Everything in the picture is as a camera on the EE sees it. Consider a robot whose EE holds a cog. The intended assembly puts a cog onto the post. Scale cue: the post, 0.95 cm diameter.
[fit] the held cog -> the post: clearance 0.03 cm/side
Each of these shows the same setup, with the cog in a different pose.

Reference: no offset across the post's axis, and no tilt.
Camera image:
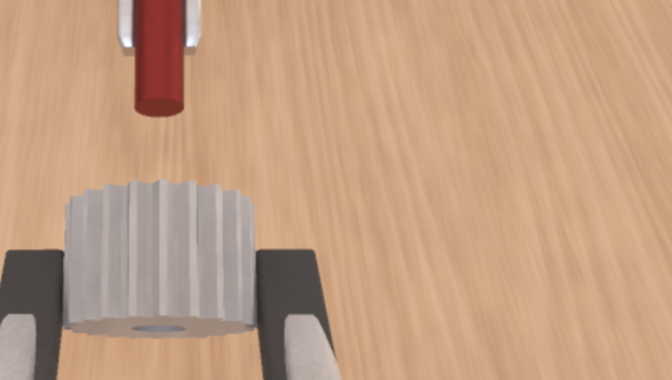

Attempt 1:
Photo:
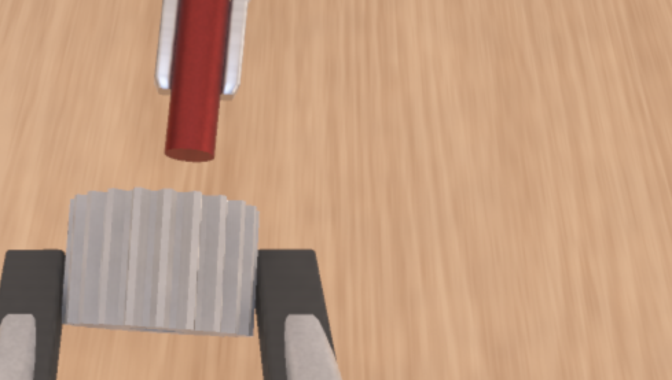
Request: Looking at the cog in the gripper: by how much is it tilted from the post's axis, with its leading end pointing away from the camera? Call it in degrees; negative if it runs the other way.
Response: 0
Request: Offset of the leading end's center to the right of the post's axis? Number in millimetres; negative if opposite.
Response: -3.6
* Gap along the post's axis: 10.8 mm

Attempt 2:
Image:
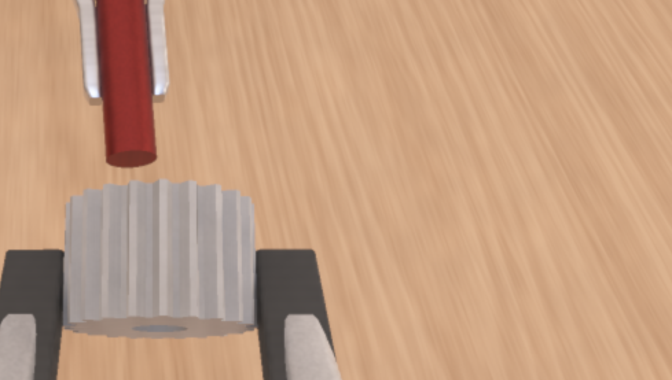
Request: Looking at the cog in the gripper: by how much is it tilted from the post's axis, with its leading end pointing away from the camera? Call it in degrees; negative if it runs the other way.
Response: 0
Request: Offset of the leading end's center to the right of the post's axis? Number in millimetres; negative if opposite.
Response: +4.4
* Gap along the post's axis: 9.1 mm

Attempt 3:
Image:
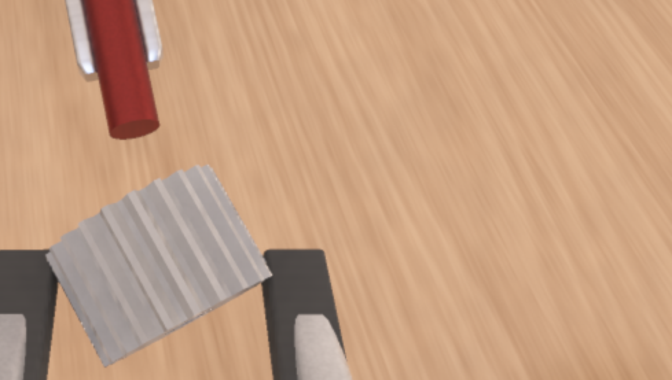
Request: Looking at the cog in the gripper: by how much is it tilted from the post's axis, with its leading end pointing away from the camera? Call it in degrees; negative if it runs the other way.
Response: -3
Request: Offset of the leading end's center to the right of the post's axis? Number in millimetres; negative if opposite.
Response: -4.0
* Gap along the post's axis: 14.9 mm

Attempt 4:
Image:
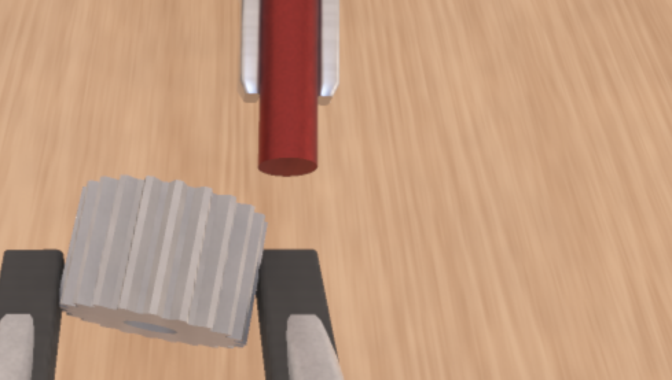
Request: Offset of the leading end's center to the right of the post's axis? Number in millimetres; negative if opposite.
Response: -19.0
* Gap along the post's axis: 2.7 mm

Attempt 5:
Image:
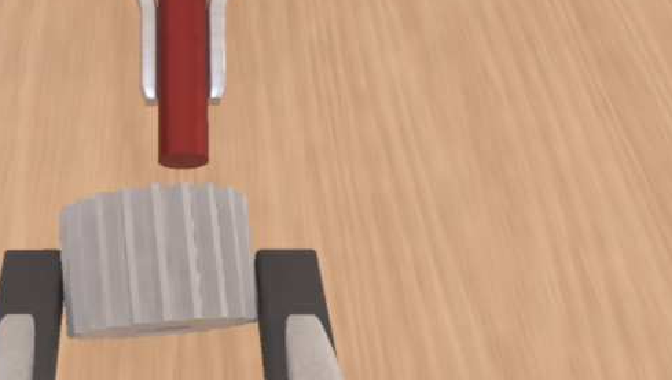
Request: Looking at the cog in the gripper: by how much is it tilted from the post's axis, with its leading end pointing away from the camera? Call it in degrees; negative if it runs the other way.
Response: -2
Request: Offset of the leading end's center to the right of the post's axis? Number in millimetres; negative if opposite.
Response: -5.8
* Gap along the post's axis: 8.9 mm

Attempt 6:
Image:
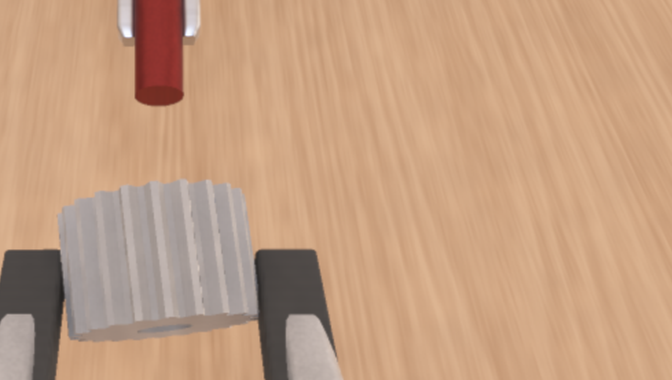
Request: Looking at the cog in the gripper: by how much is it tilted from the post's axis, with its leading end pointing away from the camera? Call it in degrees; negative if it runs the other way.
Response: -2
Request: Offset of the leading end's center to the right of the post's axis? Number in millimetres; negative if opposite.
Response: -1.7
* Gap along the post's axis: 22.7 mm

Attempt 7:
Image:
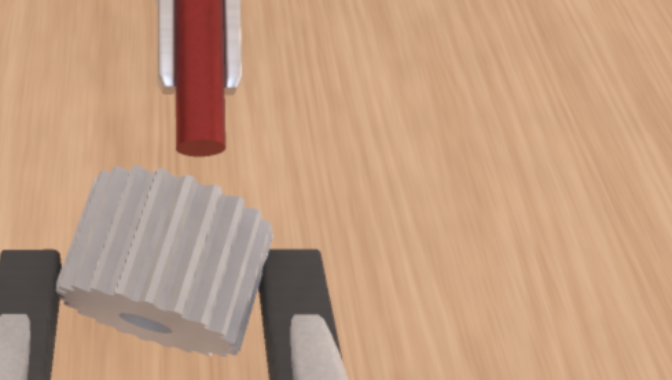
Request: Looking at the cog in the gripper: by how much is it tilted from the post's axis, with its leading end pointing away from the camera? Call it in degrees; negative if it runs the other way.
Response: +5
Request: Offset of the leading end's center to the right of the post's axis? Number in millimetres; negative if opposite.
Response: -3.5
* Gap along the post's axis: 12.5 mm
